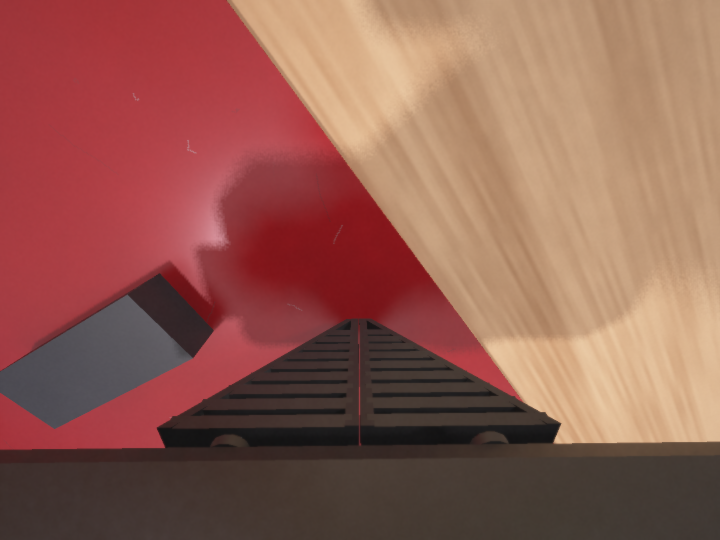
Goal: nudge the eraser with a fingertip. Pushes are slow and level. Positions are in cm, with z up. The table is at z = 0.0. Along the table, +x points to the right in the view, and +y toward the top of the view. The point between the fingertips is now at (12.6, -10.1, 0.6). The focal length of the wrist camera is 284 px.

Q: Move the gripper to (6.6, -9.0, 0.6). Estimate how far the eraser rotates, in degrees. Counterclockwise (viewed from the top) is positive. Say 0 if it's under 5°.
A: 11

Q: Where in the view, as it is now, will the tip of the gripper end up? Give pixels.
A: (152, 308)
